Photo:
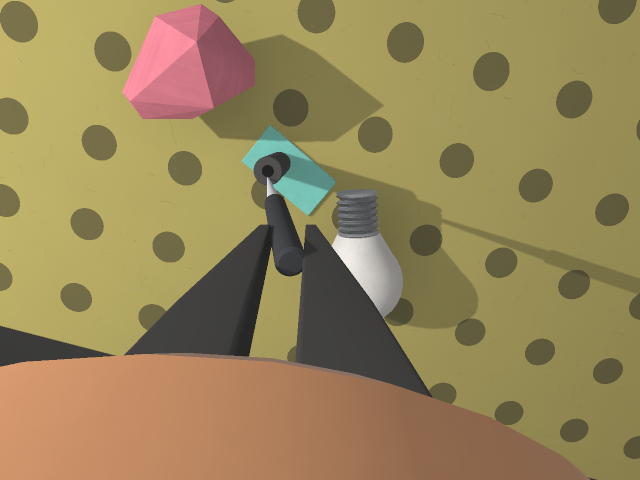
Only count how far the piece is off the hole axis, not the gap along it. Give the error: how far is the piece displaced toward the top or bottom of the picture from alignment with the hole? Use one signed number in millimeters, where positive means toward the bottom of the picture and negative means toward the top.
+4 mm

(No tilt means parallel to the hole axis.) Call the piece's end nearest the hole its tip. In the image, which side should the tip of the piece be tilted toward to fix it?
Right

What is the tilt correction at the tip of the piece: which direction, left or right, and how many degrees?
Right, 10°

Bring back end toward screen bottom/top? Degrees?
Toward screen top, 5°

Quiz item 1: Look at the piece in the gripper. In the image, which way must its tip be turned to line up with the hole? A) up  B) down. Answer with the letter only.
B
